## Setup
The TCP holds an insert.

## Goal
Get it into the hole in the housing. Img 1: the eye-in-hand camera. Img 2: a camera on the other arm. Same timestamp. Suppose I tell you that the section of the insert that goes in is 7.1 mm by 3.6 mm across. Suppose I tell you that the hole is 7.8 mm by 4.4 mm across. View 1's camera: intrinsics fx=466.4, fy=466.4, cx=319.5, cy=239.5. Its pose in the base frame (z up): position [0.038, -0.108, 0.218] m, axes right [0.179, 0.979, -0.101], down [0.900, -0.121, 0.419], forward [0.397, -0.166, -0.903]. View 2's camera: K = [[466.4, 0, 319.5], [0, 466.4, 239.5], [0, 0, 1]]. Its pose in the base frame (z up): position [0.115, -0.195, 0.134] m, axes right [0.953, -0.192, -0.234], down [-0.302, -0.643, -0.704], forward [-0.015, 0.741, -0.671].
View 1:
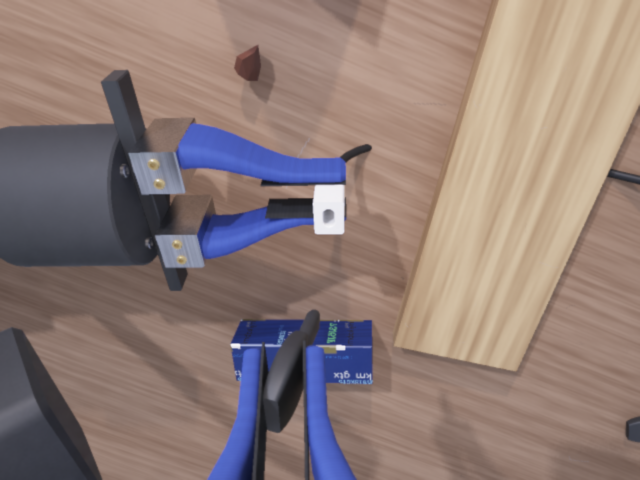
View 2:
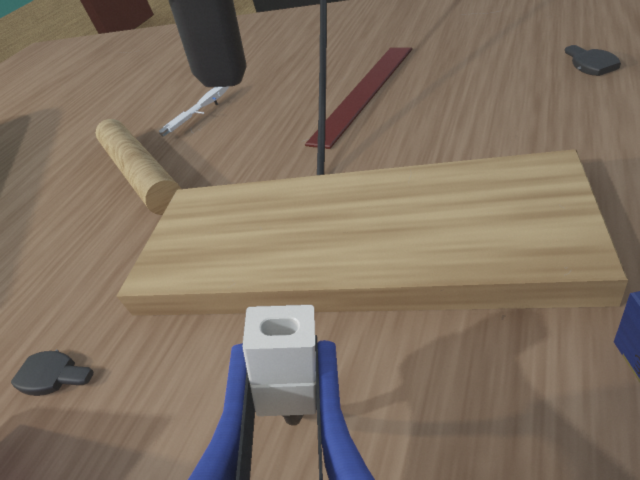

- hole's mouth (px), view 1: (328, 218)
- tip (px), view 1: (315, 316)
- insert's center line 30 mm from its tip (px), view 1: (275, 406)
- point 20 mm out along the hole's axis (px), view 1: (326, 252)
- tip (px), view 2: (222, 80)
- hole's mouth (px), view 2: (279, 326)
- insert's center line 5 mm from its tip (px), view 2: (213, 45)
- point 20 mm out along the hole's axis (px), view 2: (272, 255)
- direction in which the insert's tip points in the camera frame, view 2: [0.06, 0.58, 0.81]
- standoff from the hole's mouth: 53 mm
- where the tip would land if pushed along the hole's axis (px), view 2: (259, 332)
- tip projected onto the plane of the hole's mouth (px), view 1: (324, 209)

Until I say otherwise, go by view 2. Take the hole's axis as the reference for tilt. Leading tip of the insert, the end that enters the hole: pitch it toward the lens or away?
Toward the lens

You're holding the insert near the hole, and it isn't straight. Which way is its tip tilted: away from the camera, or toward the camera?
away

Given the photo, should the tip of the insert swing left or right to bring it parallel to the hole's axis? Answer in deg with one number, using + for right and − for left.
-5

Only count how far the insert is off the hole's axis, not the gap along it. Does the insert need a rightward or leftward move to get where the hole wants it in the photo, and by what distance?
Rightward, 4 mm

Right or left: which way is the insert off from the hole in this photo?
It's off to the left.

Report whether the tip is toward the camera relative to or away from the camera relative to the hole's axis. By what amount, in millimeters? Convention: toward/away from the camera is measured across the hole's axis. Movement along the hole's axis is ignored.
toward, 1 mm

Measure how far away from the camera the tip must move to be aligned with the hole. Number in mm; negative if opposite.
+1
